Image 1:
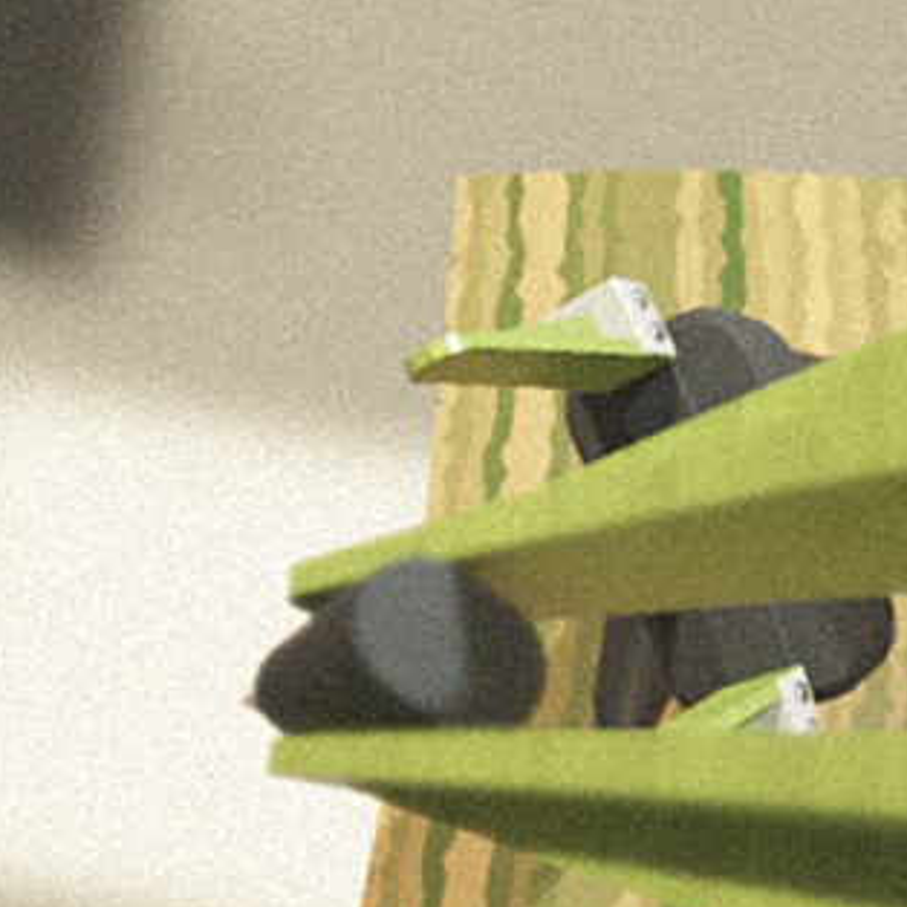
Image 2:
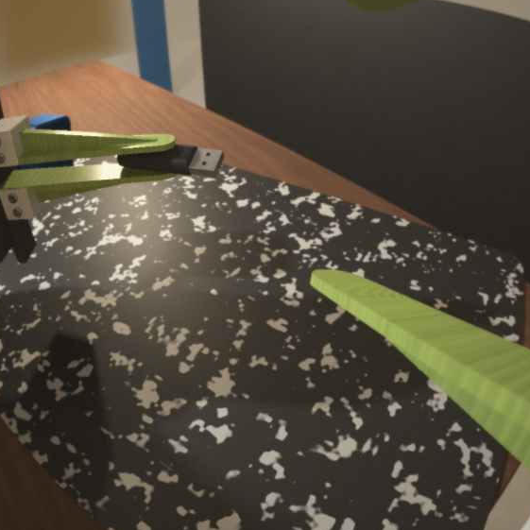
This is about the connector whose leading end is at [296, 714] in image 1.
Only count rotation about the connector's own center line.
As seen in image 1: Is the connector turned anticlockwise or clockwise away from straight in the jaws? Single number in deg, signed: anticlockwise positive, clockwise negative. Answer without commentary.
-23
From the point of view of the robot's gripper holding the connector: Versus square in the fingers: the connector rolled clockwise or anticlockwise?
Clockwise
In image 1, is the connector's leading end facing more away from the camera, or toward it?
Away
